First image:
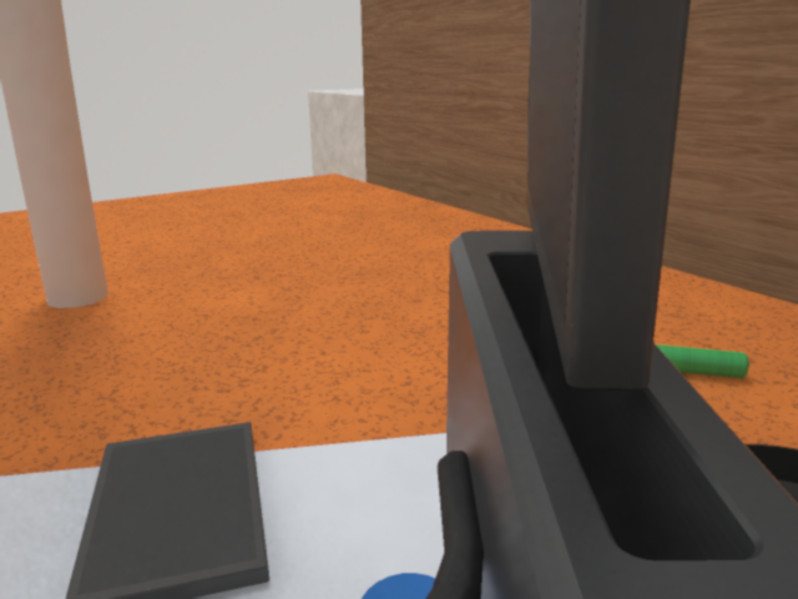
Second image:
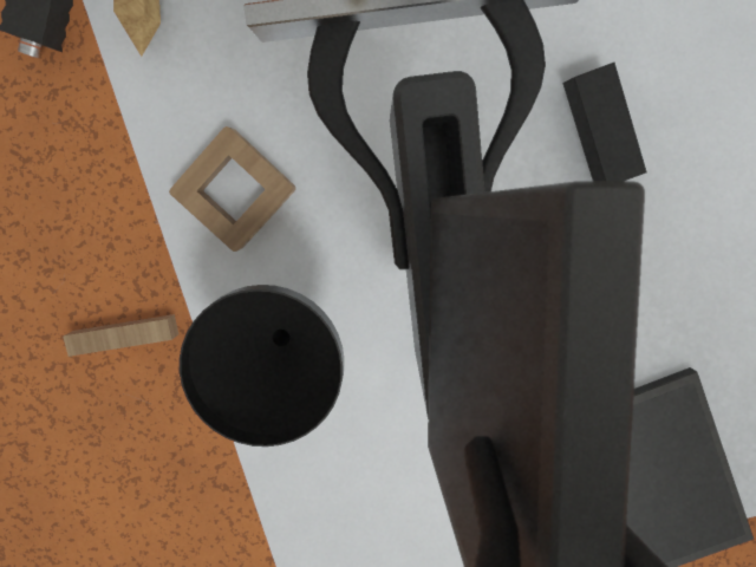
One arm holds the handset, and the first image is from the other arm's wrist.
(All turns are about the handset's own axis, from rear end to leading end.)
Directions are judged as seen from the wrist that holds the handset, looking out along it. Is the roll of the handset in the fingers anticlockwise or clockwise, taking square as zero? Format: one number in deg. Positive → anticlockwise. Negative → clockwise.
-0.8
